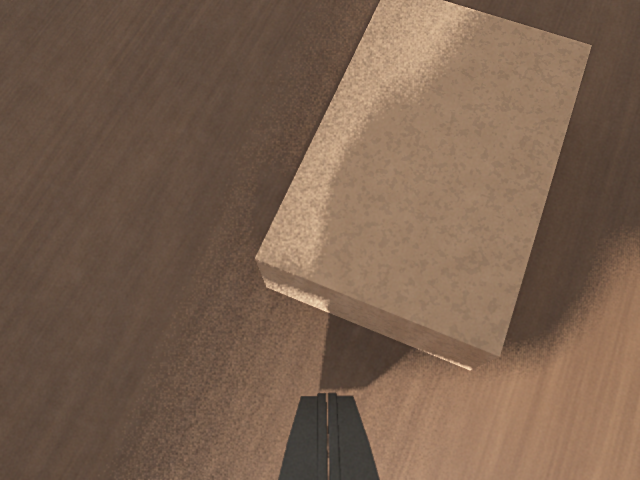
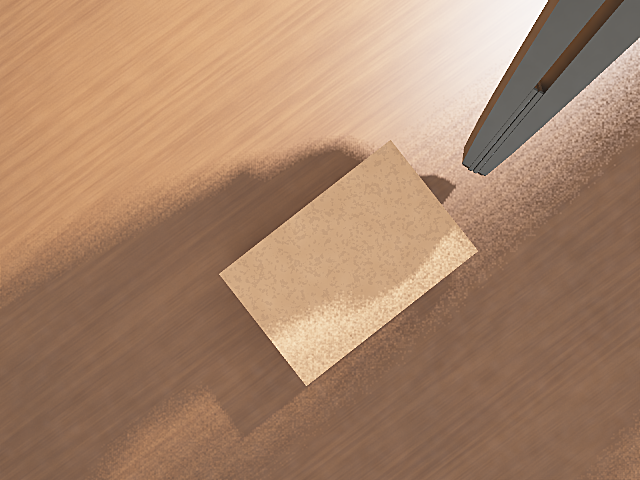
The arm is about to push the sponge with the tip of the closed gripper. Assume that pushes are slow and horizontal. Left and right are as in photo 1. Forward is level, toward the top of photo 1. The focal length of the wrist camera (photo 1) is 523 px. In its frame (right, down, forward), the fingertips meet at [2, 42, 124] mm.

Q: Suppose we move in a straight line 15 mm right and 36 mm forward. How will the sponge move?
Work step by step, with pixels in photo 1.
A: The push goes from [327, 418] to [383, 273].
In photo 1, it goes mostly up.
The center of mass is at [427, 167].
The push's line passes through the center of mass.
Pushing up, through the center of mass, slides it with almost no turn.
Answer: It slides along with almost no turn.

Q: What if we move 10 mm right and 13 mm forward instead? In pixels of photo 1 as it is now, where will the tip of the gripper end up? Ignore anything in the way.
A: [367, 362]
